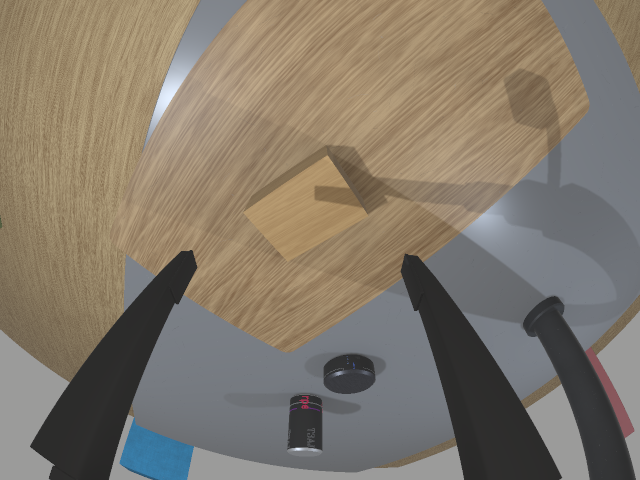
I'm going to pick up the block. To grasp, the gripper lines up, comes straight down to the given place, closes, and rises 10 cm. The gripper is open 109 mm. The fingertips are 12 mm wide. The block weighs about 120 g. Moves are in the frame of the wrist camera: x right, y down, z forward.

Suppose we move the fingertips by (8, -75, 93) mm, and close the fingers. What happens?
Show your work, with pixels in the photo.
Open fingertips: (253, 165) and (377, 167)
Their height above the table: 16 mm
Way in: clear.
The fingers overlap it by 20 mm from their tips.
They meet a corner or a slope.
That's too steep for friction to hold.
Answer: It slips out as the fingers close.
